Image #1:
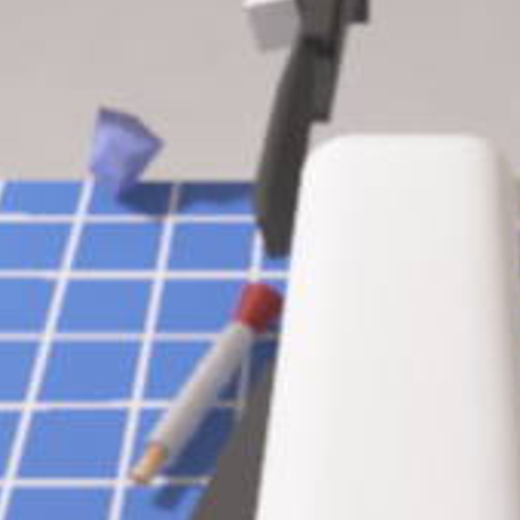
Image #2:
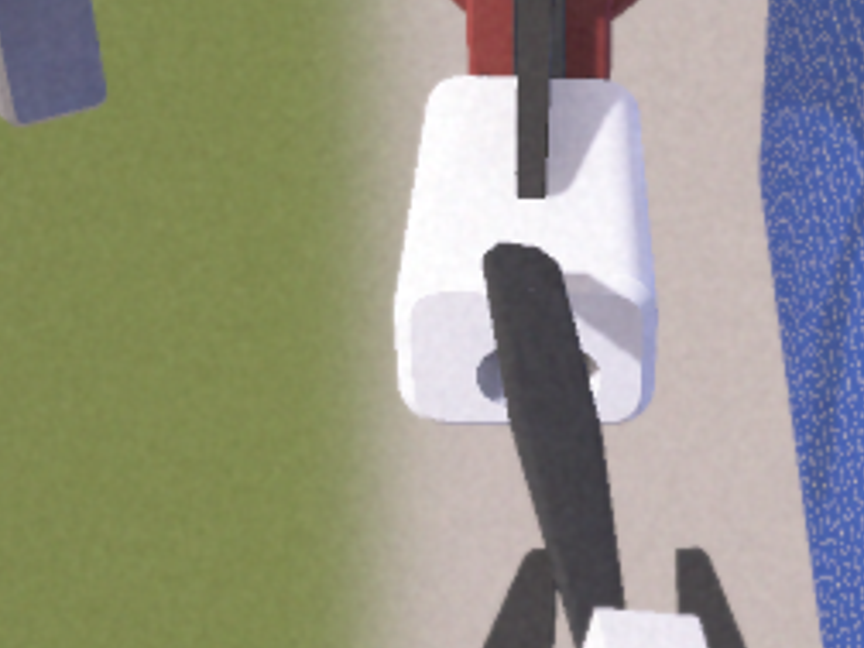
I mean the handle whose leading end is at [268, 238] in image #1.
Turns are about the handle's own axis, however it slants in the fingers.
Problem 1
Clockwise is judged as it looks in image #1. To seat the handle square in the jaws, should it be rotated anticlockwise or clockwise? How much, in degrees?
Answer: 15 deg clockwise
